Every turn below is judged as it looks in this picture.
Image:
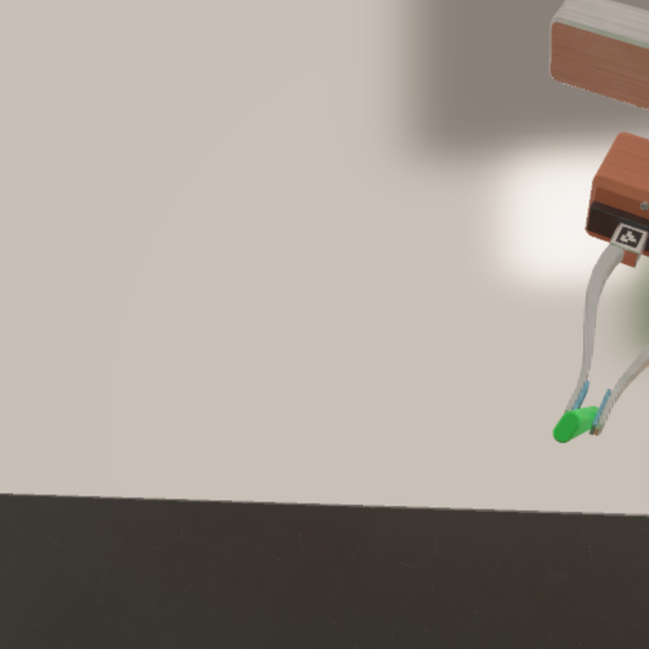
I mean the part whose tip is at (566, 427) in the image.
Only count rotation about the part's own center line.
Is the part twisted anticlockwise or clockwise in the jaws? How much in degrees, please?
clockwise, 12°
